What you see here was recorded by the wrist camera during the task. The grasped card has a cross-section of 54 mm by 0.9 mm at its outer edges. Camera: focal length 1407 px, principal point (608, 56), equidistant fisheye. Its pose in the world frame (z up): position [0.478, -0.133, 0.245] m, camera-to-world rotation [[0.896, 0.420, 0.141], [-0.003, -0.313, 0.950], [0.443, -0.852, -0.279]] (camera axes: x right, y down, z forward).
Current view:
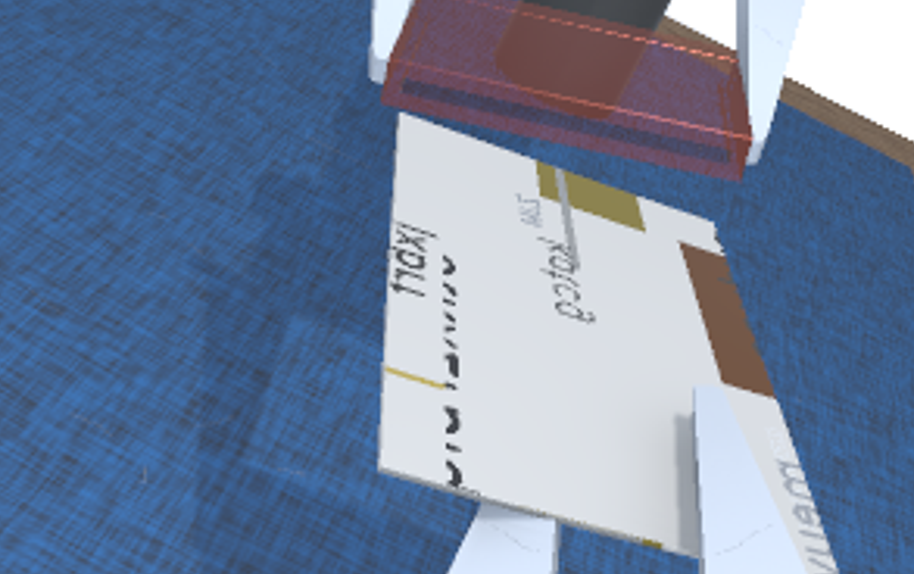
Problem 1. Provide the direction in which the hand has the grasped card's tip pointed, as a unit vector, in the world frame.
[-0.13, 0.99, 0.02]
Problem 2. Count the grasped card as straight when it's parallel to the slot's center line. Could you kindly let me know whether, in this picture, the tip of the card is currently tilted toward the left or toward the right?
The tip is tilted toward the left.
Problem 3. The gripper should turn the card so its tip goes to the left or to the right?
So the tip goes to the right.
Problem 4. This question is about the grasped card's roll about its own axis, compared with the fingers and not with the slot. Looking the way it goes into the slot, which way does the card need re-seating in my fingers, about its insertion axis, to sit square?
Counterclockwise
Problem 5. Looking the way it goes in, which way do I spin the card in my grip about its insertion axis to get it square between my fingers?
Counterclockwise
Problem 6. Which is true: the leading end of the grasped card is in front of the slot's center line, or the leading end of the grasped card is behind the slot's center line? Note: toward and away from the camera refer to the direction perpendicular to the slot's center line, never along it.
behind
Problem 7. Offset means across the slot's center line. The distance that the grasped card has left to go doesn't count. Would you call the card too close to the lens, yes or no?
No
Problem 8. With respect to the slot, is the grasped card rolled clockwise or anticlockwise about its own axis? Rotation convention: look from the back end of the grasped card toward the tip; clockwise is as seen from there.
clockwise
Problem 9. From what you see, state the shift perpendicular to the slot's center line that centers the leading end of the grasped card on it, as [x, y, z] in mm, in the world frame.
[-0.8, -0.1, 2.8]
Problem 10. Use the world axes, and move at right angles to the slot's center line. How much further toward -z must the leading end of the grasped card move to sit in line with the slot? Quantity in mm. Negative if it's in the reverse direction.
-3
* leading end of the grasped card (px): (559, 170)
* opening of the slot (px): (566, 122)
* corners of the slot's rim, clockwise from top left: (402, 77), (732, 150), (728, 165), (399, 93)
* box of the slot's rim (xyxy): [399, 77, 732, 165]
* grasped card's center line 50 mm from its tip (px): (590, 348)
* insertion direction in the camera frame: [0.02, -0.35, 0.94]
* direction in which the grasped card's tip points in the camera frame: [-0.11, -0.38, 0.92]
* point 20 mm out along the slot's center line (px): (560, 174)
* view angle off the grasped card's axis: 27 degrees
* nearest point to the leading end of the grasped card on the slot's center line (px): (562, 154)
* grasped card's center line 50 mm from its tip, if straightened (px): (539, 340)
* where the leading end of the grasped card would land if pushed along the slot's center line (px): (563, 138)
